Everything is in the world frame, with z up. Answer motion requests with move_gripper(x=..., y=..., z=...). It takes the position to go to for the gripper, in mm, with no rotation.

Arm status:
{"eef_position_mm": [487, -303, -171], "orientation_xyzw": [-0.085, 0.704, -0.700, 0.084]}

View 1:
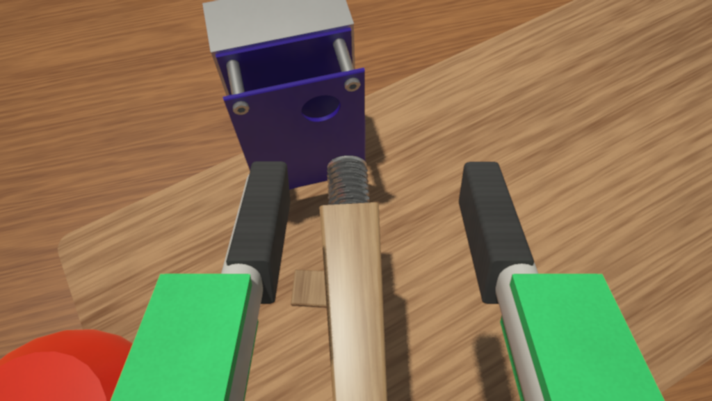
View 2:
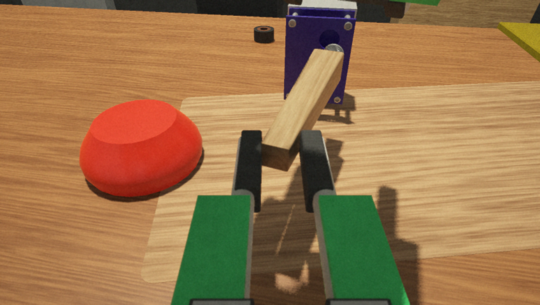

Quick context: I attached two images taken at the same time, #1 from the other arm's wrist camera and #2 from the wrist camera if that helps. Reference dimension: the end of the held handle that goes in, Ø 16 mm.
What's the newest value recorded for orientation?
[-0.085, 0.704, -0.700, 0.084]
